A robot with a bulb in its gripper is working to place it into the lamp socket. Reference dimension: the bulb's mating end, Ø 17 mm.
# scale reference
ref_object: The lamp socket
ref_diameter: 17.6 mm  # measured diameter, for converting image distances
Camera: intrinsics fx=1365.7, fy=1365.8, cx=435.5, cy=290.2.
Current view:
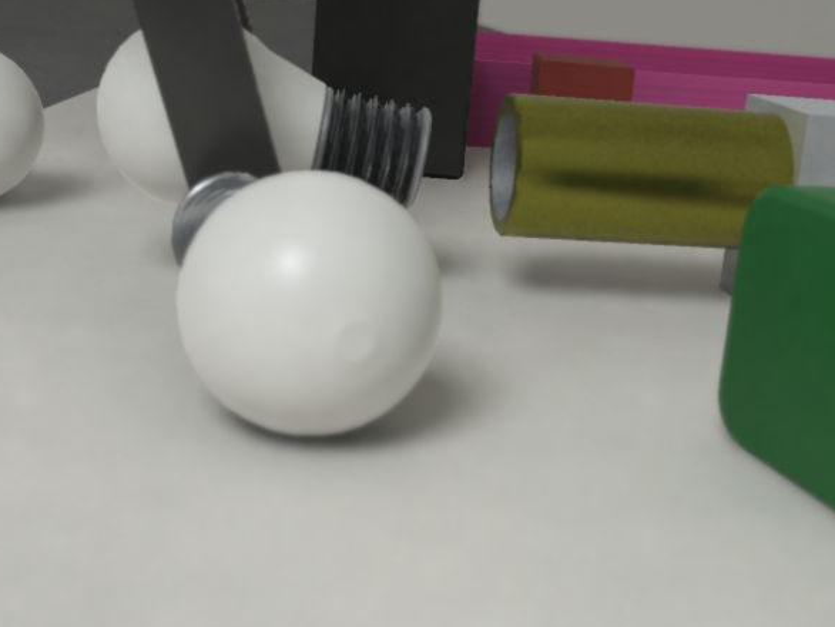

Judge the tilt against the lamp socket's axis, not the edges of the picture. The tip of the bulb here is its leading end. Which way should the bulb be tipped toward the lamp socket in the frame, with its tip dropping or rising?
rising
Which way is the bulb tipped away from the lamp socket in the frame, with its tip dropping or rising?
dropping
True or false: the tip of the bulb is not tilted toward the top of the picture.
True
